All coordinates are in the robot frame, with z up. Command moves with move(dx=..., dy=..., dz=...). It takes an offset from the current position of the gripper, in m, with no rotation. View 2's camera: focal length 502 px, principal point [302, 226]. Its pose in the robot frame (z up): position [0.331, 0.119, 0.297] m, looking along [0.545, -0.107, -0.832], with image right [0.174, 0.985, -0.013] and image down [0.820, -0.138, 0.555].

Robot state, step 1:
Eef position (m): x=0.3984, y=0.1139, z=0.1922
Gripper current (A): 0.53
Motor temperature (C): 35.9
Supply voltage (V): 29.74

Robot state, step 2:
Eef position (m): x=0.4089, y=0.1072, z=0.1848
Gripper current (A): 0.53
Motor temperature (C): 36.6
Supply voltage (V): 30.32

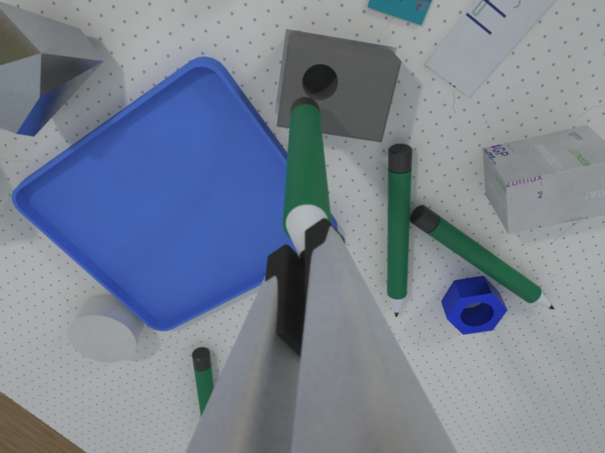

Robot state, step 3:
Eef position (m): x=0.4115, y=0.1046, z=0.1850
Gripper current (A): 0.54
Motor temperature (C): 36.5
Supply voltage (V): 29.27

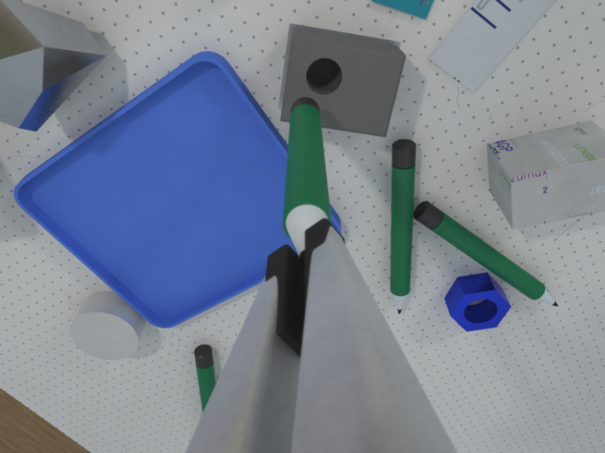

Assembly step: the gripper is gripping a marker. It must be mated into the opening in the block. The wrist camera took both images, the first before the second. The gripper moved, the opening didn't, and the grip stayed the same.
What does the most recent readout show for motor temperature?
36.5 C

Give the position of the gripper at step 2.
x=0.4089, y=0.1072, z=0.1848

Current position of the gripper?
x=0.4115, y=0.1046, z=0.1850
